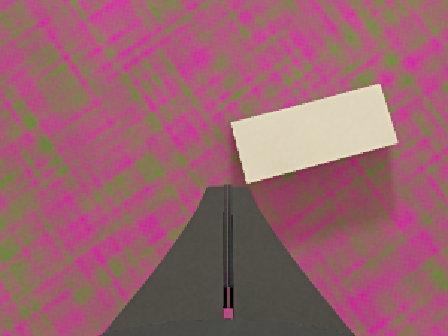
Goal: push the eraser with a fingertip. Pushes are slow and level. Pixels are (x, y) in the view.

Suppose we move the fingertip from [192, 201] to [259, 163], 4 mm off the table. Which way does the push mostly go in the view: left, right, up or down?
right

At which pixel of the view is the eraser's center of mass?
[311, 133]

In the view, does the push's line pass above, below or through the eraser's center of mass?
Through it

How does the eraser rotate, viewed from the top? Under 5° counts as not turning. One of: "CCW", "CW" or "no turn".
no turn
